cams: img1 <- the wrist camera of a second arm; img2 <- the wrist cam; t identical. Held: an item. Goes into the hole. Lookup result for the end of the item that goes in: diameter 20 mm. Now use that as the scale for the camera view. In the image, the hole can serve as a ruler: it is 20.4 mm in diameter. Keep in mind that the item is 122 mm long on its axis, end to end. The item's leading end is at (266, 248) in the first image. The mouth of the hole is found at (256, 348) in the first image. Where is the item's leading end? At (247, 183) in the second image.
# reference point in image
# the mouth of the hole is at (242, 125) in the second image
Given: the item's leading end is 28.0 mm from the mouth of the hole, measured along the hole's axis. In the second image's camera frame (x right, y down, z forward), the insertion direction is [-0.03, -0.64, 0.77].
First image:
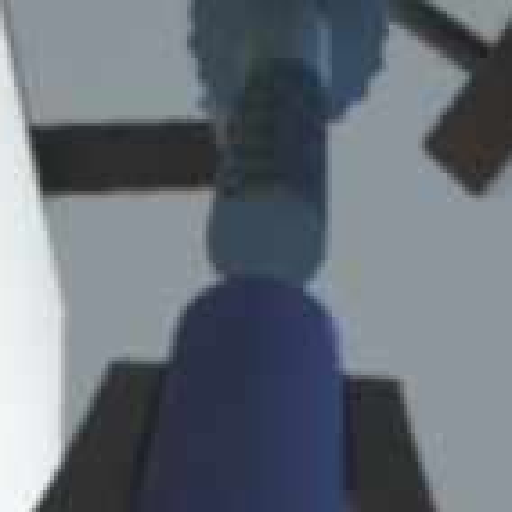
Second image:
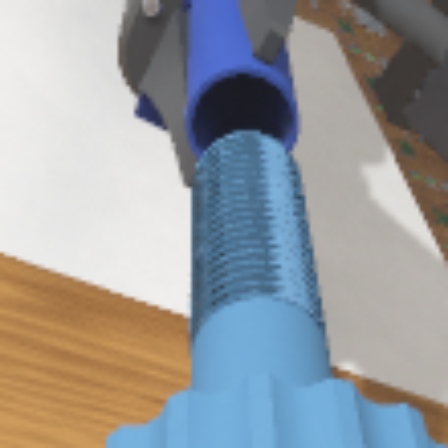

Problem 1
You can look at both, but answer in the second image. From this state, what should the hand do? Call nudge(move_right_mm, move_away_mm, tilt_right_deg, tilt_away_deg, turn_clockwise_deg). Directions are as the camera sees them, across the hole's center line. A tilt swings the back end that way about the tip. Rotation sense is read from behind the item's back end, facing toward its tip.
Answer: nudge(-0.1, 0.0, 0, 0, 0)
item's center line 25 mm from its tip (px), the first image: (273, 179)
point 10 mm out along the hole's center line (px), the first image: (260, 309)
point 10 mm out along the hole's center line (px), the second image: (243, 144)
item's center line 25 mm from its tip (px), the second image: (251, 245)
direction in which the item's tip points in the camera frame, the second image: [-0.03, -0.64, 0.77]
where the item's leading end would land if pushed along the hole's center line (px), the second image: (243, 125)
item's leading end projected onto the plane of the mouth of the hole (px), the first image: (257, 348)
